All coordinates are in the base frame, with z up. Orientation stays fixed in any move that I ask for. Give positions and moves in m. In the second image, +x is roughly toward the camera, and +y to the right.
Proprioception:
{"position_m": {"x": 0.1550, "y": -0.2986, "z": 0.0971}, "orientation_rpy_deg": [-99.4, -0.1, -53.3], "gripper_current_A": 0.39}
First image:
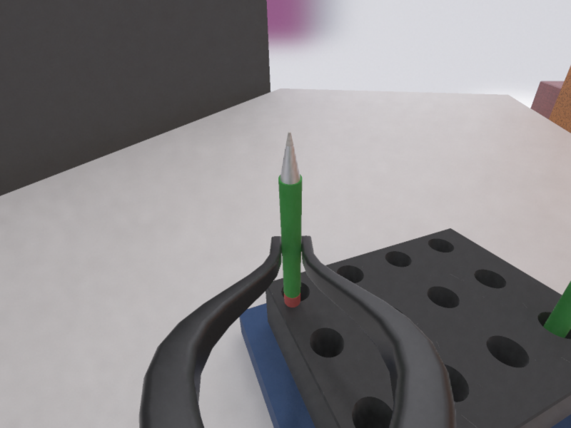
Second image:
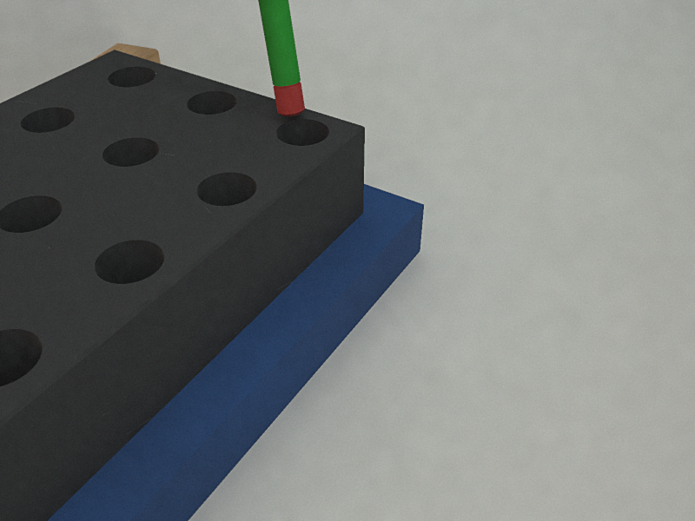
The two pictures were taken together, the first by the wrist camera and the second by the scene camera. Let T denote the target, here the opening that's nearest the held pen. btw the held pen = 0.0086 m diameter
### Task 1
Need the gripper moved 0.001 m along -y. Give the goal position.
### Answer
{"x": 0.1550, "y": -0.2996, "z": 0.0971}
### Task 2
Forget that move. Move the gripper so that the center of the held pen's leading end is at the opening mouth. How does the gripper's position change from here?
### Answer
{"x": 0.0086, "y": 0.0039, "z": -0.0019}
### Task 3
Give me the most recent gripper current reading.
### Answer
0.39 A
